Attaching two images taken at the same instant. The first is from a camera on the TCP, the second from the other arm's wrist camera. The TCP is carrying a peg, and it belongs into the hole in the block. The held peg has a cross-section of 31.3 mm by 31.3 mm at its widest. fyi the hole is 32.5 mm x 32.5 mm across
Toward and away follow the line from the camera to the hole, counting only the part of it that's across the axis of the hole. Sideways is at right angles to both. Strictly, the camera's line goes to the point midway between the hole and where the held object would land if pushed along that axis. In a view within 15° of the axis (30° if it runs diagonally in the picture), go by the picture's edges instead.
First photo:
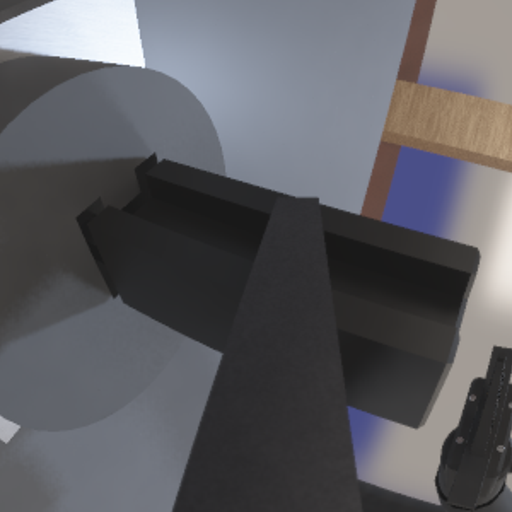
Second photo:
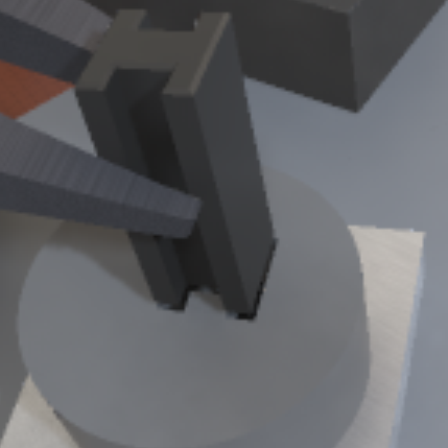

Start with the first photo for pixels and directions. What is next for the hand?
It's lined up and straight, so guide it straight in.
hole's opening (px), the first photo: (132, 226)
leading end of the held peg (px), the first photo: (138, 230)
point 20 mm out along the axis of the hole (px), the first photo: (184, 248)
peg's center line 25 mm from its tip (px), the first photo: (206, 258)
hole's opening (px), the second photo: (217, 273)
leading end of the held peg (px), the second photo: (216, 270)
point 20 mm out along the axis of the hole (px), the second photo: (205, 233)
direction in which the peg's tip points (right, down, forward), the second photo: [0.05, 0.69, 0.73]
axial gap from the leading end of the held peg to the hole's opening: 2.4 mm
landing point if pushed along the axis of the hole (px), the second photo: (217, 274)
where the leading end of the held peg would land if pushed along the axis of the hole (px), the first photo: (133, 228)

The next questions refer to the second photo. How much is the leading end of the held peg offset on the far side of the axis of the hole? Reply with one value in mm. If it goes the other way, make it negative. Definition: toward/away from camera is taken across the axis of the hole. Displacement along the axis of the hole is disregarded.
-0.5
